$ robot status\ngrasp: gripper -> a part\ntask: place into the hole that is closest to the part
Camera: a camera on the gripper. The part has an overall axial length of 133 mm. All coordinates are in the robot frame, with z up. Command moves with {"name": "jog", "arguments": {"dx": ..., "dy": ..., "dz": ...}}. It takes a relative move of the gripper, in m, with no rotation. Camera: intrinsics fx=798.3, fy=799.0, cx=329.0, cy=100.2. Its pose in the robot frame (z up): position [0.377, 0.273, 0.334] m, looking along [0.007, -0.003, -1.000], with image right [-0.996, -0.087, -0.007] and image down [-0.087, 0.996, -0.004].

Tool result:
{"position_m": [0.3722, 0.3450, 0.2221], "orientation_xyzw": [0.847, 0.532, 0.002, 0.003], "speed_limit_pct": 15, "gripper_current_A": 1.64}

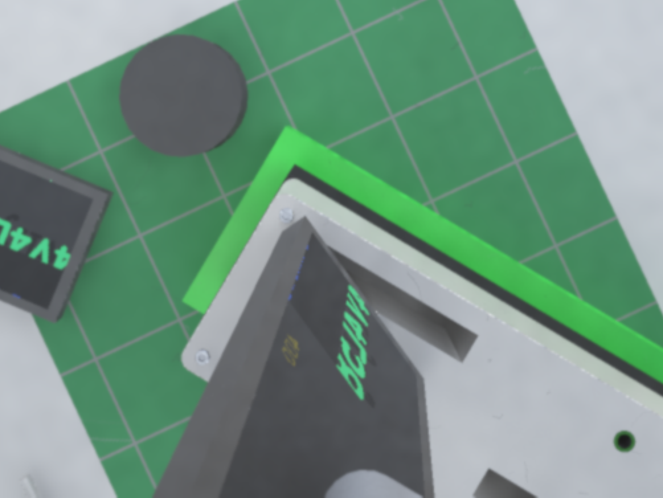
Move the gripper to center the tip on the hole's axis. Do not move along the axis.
{"name": "jog", "arguments": {"dx": -0.0080, "dy": -0.0025, "dz": 0.0000}}
